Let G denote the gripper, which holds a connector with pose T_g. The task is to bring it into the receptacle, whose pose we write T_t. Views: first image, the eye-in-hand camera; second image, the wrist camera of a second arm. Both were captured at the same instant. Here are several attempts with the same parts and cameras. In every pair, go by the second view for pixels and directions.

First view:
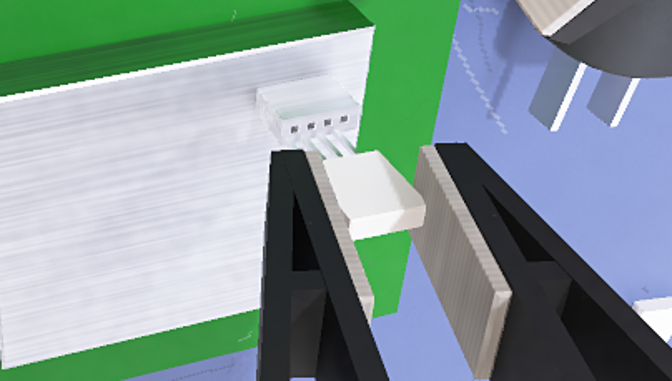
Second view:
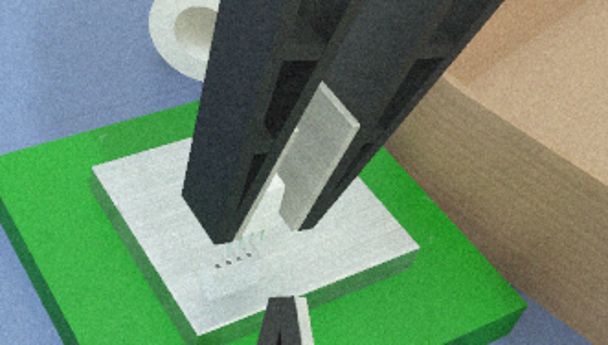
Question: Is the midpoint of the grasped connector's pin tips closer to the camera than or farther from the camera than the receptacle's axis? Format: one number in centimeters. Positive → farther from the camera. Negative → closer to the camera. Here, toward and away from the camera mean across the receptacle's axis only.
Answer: 0.17
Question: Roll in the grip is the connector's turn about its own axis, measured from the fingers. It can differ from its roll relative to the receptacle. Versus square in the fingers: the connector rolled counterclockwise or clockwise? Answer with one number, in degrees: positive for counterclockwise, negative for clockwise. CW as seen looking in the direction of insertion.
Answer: -3
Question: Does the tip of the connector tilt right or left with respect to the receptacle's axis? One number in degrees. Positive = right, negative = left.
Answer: 1
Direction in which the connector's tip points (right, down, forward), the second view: [-0.10, 0.62, 0.78]
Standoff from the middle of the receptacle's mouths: 0.15 cm

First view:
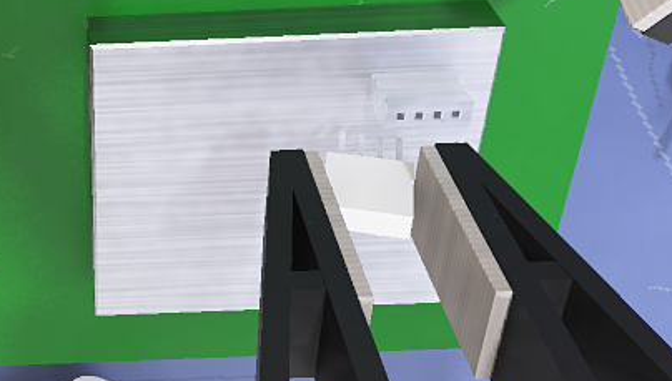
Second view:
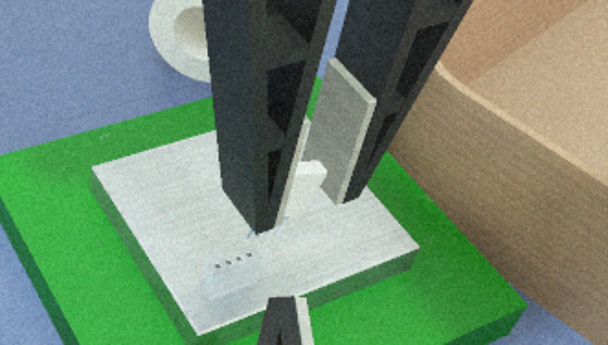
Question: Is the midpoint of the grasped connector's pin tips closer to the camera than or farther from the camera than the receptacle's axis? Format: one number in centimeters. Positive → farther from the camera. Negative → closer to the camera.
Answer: 0.70
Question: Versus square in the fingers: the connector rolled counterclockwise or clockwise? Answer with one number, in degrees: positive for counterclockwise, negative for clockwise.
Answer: 0
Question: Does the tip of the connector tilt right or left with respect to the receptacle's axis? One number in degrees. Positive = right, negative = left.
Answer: -14
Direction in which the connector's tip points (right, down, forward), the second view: [-0.38, 0.68, 0.63]
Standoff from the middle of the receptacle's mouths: 0.14 cm

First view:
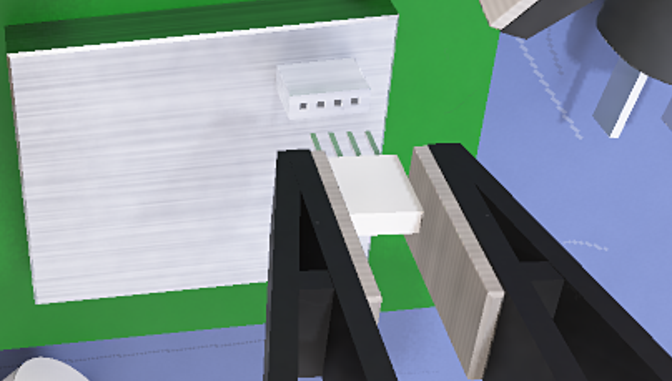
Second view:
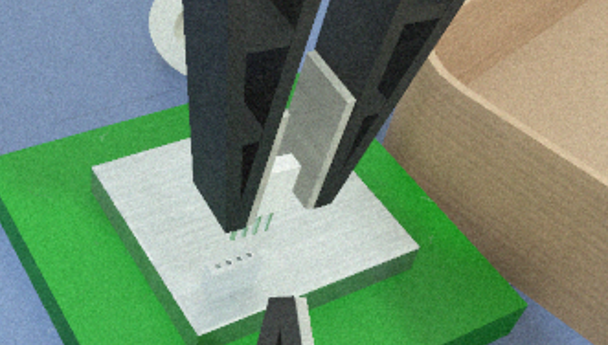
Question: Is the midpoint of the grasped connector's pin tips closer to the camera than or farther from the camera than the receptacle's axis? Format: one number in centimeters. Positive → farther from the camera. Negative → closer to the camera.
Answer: -0.03
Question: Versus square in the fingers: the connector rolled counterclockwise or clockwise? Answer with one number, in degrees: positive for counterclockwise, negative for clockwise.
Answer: 0
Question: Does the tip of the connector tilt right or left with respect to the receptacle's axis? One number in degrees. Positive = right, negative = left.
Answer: -3
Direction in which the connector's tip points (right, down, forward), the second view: [-0.17, 0.63, 0.76]
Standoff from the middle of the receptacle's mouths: 0.90 cm

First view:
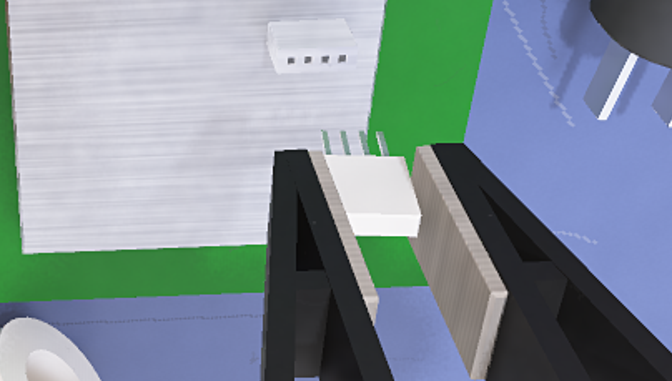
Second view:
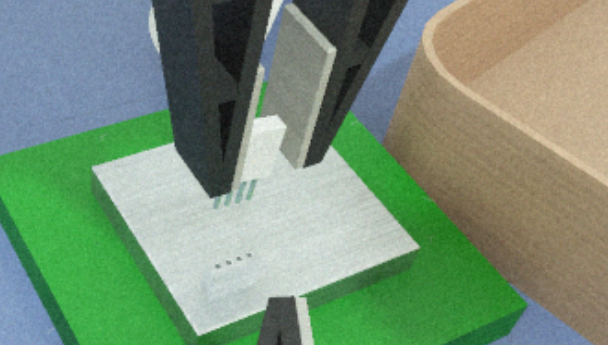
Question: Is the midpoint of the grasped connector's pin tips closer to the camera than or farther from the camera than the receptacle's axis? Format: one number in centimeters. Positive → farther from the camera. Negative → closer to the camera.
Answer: 0.08
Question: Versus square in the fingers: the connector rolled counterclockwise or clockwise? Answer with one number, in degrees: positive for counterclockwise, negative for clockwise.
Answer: 0
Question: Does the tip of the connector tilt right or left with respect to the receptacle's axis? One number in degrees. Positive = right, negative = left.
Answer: -5
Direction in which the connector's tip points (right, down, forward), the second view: [-0.20, 0.67, 0.71]
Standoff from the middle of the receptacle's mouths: 1.56 cm
